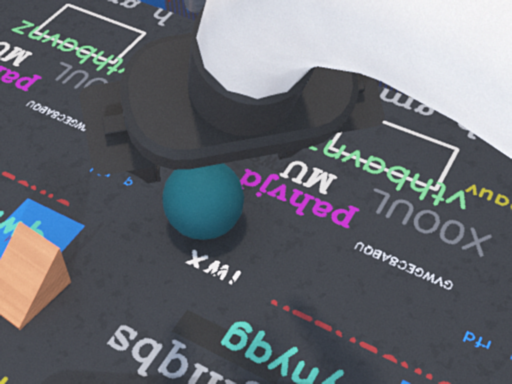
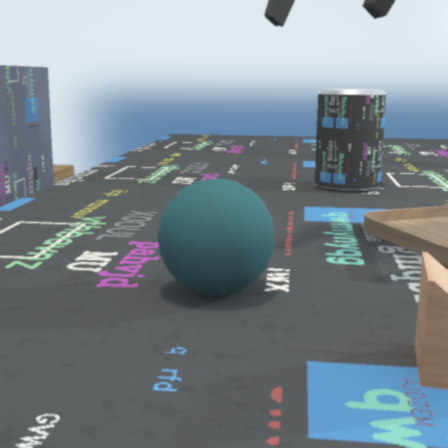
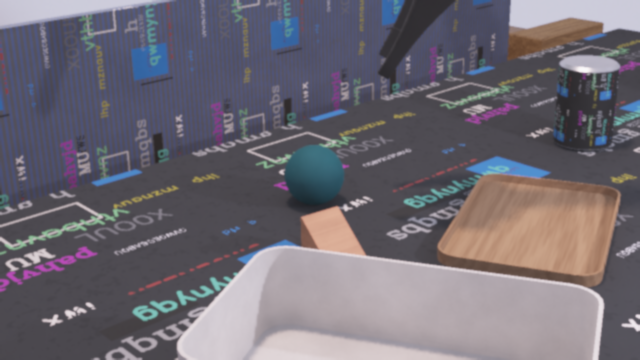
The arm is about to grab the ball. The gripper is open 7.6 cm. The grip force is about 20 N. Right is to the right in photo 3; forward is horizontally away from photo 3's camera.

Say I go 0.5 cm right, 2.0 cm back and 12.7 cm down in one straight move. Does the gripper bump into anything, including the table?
No
